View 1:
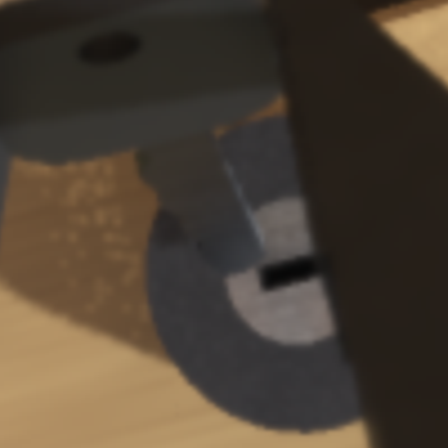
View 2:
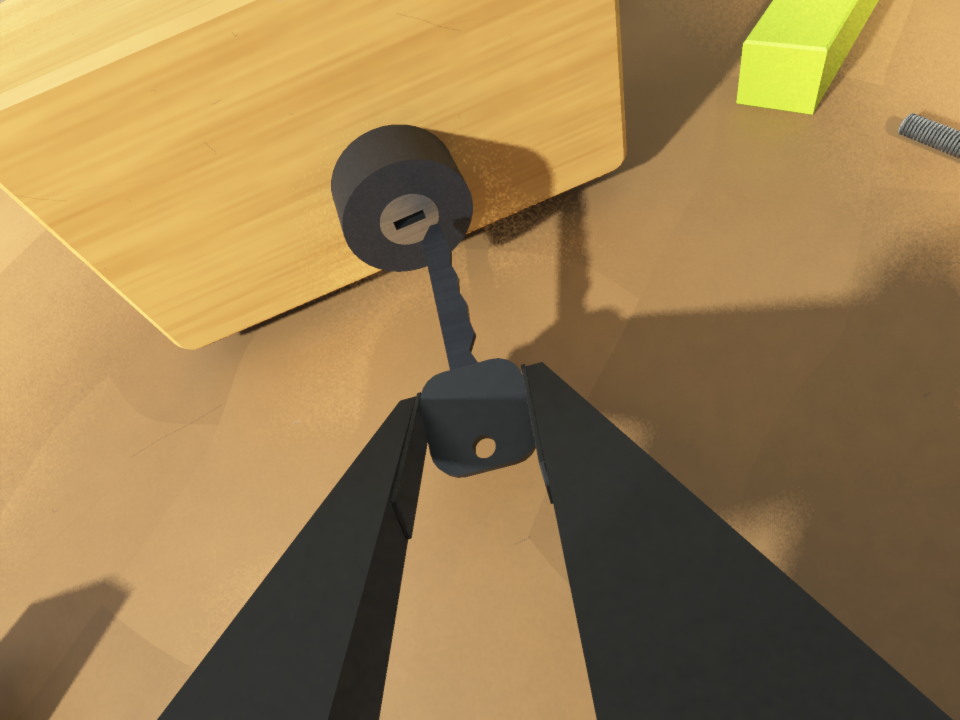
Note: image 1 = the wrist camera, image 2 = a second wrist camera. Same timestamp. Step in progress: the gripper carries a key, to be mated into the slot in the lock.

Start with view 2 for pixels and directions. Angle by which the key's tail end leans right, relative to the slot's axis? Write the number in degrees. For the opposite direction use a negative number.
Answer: -9
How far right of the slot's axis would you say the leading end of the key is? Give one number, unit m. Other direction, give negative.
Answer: 0.004
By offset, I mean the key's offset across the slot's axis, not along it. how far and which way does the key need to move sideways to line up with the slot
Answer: 4 mm left
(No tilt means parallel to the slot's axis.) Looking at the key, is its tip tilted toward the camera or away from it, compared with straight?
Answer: toward
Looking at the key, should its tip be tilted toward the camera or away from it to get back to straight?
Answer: away
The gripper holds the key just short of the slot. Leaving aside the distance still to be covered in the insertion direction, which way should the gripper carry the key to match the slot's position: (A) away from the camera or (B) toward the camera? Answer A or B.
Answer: B
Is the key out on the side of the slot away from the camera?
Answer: Yes
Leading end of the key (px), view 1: [234, 264]
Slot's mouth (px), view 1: [294, 270]
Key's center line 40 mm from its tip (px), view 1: [128, 69]
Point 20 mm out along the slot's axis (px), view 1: [232, 268]
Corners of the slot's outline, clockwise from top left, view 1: [255, 267], [327, 247], [334, 274], [262, 293]
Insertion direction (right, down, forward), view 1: [0.31, 0.17, 0.93]
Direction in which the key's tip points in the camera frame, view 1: [0.21, 0.46, 0.86]
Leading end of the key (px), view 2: [435, 226]
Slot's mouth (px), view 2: [409, 219]
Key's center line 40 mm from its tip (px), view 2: [477, 414]
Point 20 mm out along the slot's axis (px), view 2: [436, 285]
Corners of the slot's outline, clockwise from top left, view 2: [392, 222], [422, 209], [426, 217], [396, 230]
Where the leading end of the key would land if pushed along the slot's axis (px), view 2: [431, 217]
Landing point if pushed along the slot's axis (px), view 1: [243, 264]
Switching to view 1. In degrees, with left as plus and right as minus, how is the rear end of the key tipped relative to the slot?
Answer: -5°
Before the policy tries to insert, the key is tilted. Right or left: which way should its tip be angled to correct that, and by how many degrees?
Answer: Right, 5 degrees
